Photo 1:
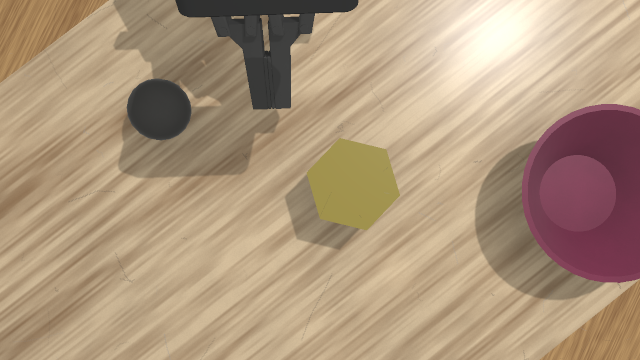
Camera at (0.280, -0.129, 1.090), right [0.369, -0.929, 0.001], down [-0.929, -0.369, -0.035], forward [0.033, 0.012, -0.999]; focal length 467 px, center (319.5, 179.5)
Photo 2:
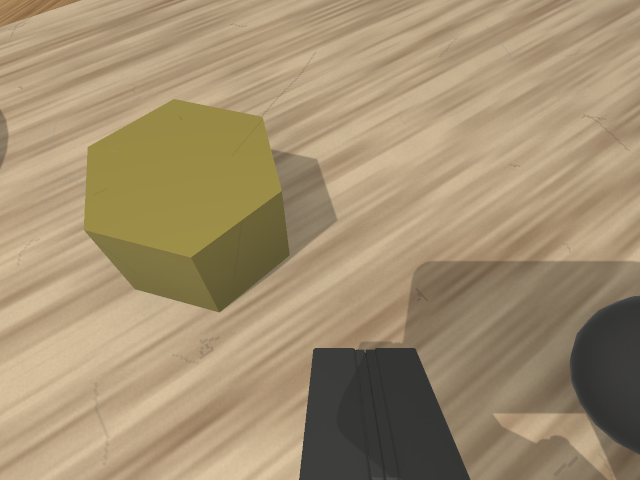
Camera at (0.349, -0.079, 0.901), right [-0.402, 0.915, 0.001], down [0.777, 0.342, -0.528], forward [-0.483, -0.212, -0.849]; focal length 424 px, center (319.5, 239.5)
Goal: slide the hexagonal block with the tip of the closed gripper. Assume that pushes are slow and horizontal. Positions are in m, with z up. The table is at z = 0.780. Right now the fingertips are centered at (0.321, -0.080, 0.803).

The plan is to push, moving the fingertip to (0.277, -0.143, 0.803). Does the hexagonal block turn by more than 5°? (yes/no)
yes

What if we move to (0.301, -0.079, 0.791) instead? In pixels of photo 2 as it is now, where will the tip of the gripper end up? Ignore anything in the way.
(391, 315)

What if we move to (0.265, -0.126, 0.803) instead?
(290, 143)

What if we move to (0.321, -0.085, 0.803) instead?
(344, 361)

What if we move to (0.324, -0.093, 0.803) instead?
(306, 357)

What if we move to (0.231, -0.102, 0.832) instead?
(414, 19)
